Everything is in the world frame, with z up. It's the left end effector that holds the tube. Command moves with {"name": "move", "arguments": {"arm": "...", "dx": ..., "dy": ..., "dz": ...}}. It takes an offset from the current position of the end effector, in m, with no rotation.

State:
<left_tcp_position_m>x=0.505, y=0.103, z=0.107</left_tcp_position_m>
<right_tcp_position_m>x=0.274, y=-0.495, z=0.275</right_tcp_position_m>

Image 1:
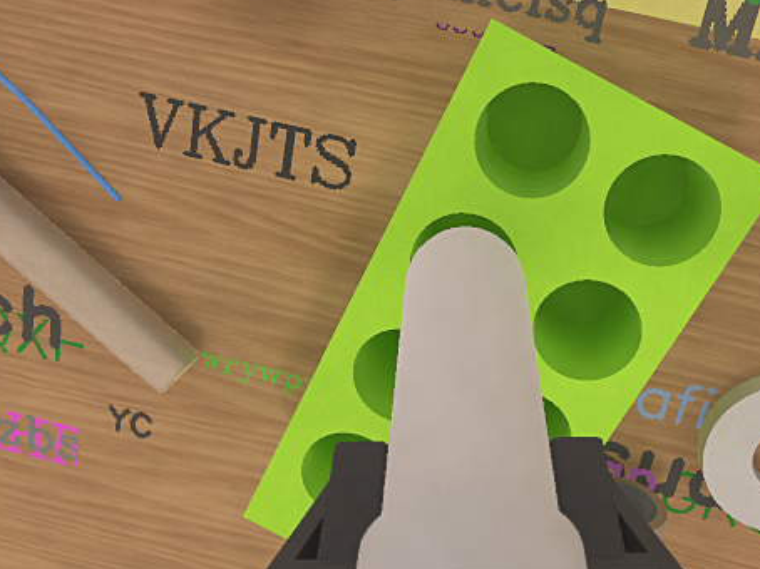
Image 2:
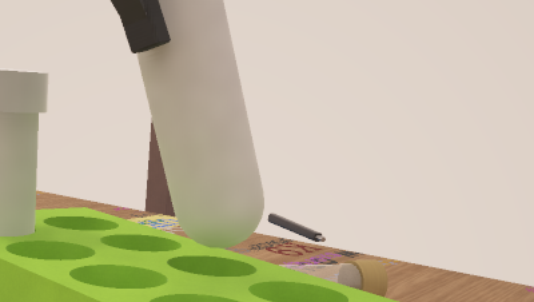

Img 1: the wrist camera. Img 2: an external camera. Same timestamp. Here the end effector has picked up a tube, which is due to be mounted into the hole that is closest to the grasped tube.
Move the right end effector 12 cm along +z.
{"name": "move", "arguments": {"arm": "right", "dx": 0.000, "dy": 0.000, "dz": 0.120}}
